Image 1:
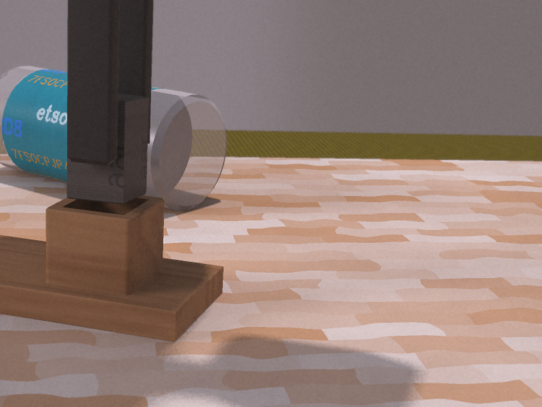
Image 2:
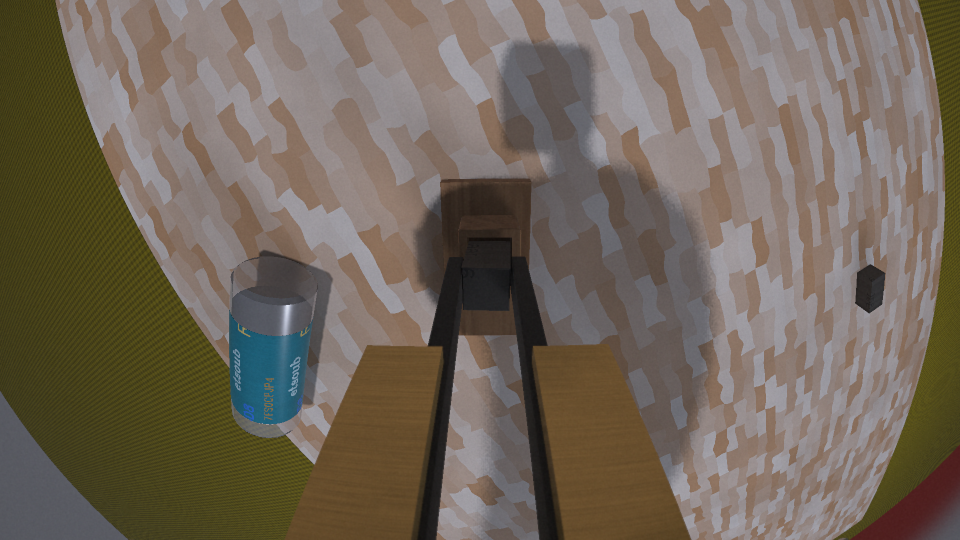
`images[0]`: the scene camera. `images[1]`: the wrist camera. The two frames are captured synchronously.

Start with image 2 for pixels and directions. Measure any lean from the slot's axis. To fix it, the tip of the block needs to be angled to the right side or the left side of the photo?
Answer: It needs to be angled to the left side.
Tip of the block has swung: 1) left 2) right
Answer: 2
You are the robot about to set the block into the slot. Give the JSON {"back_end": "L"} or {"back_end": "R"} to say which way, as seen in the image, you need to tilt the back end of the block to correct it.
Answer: {"back_end": "R"}
